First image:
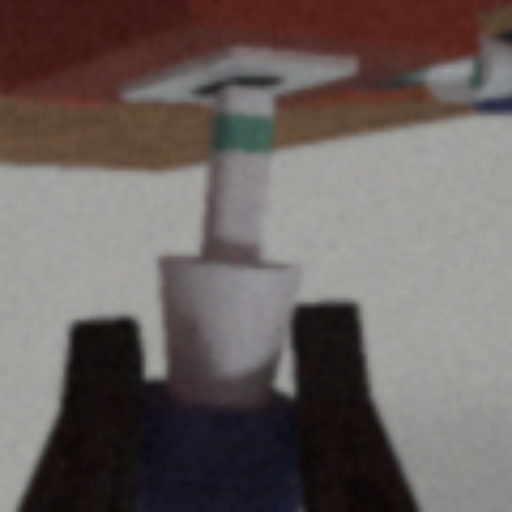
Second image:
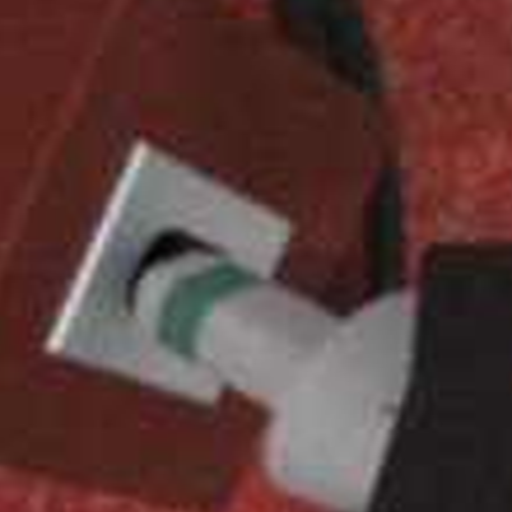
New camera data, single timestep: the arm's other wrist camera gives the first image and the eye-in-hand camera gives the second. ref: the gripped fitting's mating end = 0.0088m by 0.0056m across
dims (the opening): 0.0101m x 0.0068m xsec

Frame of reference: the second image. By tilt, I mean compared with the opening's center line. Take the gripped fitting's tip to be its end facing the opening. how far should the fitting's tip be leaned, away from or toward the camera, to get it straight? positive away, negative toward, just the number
+9.6°
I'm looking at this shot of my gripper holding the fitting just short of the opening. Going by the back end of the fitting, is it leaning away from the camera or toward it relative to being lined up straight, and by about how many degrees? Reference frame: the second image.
Away from the camera, 9.6°
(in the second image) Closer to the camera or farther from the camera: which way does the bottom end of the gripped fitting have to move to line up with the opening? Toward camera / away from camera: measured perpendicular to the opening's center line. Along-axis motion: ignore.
farther
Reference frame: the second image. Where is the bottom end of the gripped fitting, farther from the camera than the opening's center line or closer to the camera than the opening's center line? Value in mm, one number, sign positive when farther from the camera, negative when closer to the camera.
-1.9
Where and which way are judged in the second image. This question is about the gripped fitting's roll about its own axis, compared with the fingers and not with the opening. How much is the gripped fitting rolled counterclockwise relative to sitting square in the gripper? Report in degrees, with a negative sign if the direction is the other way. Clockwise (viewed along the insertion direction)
-11.7
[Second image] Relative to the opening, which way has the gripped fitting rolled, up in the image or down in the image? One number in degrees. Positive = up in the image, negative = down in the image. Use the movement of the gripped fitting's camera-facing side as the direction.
-28.5
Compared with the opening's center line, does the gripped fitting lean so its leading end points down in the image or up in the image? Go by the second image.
up
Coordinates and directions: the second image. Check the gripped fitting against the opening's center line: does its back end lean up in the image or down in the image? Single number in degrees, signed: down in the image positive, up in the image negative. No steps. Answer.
3.7
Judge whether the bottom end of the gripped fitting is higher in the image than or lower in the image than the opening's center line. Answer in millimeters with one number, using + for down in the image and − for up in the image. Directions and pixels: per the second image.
0.6
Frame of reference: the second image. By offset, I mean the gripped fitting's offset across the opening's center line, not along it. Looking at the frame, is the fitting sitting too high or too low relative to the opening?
Too low
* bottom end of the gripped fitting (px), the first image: [244, 90]
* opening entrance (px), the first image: [237, 86]
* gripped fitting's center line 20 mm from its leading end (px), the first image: [228, 283]
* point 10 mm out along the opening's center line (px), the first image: [244, 181]
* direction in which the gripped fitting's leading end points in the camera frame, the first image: [0.08, -0.99, -0.08]
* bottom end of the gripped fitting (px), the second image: [169, 287]
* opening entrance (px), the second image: [181, 283]
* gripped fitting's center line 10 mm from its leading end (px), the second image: [271, 344]
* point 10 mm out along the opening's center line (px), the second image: [274, 326]
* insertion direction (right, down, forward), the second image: [-0.79, -0.38, 0.48]
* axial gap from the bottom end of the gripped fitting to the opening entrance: 0.8 mm
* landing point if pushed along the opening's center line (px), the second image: [162, 284]
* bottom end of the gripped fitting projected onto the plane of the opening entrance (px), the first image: [244, 82]
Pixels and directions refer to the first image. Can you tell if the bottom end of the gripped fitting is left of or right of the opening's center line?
right
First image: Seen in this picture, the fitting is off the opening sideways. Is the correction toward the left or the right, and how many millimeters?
Toward the left, 0.7 mm
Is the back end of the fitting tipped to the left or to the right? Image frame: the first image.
left
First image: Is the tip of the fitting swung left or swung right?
It's swung right.
